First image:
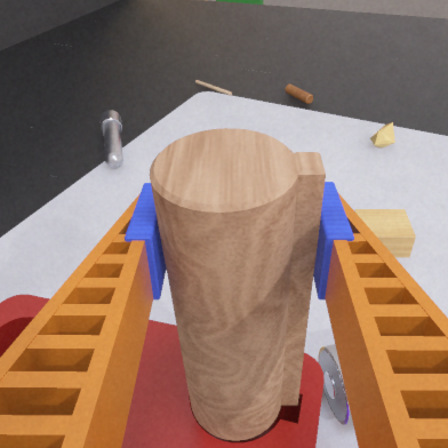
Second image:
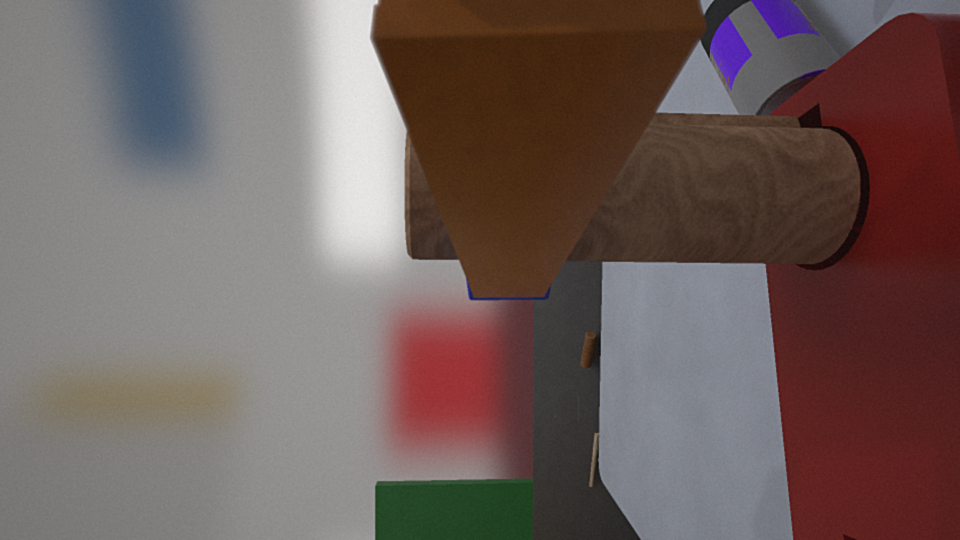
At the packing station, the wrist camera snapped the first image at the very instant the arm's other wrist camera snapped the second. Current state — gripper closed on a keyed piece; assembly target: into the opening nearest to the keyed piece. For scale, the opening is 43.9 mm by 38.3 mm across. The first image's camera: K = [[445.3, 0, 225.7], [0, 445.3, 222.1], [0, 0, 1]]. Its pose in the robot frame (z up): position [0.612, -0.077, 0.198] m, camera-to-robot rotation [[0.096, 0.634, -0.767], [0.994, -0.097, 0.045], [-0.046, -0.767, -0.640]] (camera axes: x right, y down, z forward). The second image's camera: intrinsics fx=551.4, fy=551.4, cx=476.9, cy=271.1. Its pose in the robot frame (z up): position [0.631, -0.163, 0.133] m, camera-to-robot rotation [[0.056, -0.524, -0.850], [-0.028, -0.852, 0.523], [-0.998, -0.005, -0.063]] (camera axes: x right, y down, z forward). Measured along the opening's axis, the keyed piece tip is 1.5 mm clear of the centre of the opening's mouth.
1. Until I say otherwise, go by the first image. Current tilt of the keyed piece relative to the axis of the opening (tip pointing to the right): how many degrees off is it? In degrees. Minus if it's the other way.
0
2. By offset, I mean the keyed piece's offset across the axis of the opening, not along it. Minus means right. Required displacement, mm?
-0.7 mm
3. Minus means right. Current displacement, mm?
0.7 mm
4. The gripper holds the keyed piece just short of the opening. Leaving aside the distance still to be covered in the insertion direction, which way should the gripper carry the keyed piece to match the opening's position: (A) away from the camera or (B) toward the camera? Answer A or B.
A
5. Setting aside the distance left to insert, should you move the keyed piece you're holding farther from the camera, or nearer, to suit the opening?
Farther
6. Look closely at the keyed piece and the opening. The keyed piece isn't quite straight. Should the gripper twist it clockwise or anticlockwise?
clockwise
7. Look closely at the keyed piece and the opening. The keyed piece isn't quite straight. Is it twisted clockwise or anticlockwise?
anticlockwise
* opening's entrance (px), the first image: (237, 393)
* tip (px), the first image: (236, 395)
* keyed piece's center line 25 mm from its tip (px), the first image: (234, 359)
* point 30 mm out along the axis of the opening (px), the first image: (235, 349)
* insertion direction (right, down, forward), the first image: [0.05, 0.77, 0.64]
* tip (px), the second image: (814, 197)
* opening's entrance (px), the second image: (814, 199)
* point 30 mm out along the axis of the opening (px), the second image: (706, 197)
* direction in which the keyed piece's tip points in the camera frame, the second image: [1.00, 0.01, 0.06]
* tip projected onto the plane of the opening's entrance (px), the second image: (819, 197)
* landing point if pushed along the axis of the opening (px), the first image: (236, 397)
